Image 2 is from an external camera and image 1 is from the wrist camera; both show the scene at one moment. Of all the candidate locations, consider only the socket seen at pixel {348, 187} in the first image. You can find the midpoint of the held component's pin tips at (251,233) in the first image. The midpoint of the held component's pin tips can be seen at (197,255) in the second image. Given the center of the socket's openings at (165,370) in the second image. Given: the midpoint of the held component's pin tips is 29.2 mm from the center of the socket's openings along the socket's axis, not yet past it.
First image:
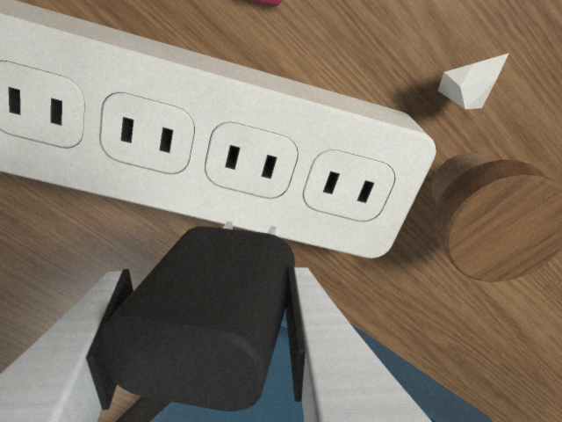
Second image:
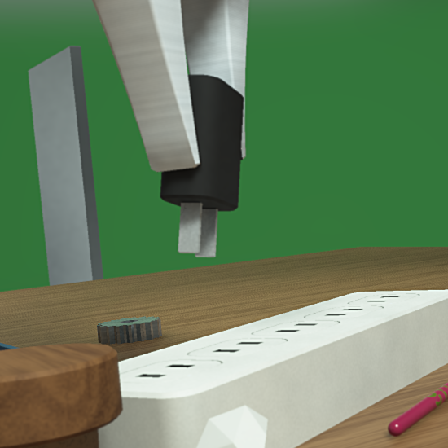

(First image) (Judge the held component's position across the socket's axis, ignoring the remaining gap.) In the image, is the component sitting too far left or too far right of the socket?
Left
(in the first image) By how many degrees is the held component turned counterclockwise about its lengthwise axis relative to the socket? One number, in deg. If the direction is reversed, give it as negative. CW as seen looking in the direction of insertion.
14
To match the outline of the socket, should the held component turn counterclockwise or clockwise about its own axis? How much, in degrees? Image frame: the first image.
14 degrees clockwise
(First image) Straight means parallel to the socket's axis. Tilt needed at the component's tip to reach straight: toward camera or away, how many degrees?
Toward, 6°
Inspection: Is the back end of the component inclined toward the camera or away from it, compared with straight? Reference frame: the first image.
The back end is inclined 6° toward the camera.
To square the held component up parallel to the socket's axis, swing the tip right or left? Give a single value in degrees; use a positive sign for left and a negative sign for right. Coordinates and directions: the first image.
10
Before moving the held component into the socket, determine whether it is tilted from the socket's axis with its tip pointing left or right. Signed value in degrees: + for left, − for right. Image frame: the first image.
-10
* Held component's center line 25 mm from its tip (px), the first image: (225,280)
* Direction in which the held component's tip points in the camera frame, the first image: [0.18, -0.40, 0.90]
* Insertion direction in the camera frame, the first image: [0.00, -0.48, 0.88]
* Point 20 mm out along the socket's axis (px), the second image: (158,298)
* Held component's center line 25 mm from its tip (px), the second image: (201,174)
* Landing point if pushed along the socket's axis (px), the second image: (205,349)
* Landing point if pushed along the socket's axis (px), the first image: (257,188)
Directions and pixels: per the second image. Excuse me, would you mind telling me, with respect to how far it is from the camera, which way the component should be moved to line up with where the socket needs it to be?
Nearer the camera
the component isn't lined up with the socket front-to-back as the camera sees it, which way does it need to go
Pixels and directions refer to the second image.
forward, toward the camera
